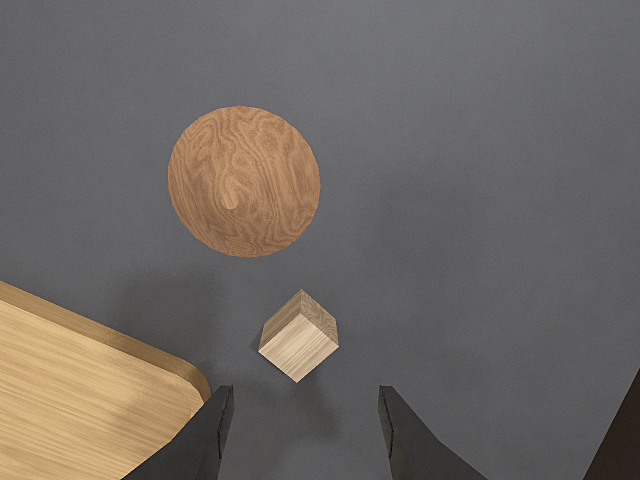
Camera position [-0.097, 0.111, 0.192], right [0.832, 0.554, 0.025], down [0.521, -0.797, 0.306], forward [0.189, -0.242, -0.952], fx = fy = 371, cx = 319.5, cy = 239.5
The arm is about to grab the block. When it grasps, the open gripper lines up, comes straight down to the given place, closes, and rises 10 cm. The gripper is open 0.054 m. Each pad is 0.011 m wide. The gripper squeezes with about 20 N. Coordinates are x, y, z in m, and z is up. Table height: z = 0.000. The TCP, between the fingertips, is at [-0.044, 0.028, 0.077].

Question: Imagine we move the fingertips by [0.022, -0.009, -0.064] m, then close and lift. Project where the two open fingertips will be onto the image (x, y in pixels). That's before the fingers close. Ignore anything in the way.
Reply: [282, 344] and [379, 344]

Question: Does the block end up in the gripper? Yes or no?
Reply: No
